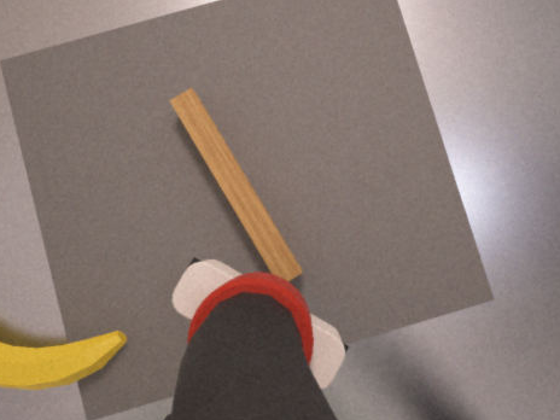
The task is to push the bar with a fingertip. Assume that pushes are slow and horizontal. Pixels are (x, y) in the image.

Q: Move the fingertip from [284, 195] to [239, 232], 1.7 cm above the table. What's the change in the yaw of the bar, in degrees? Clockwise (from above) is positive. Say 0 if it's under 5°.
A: 24
